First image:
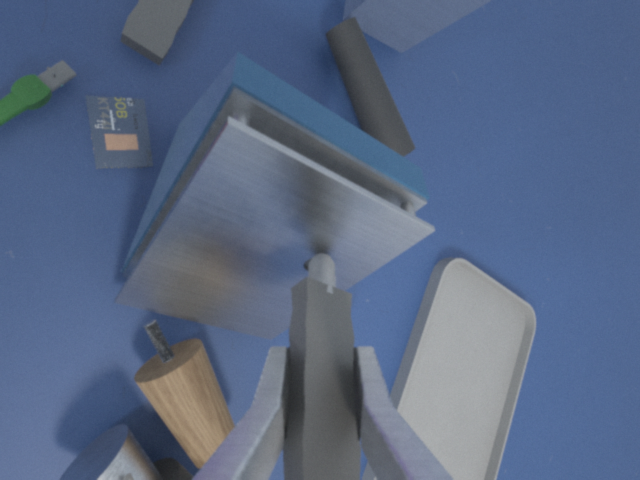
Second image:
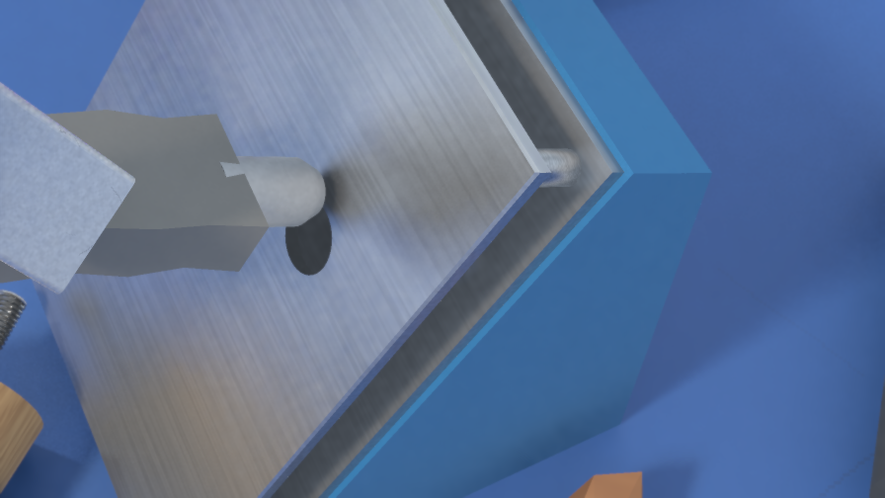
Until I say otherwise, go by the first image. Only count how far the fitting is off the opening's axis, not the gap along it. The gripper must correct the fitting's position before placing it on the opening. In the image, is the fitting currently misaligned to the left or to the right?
To the right
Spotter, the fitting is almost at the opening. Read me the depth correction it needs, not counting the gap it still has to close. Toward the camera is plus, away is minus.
-7.2 mm
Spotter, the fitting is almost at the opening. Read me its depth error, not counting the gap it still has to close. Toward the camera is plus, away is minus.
+7.2 mm
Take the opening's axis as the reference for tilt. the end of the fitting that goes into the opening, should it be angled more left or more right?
left
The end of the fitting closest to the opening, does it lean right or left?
It leans right.
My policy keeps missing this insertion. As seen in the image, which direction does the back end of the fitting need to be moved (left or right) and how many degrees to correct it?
Right, 2 degrees
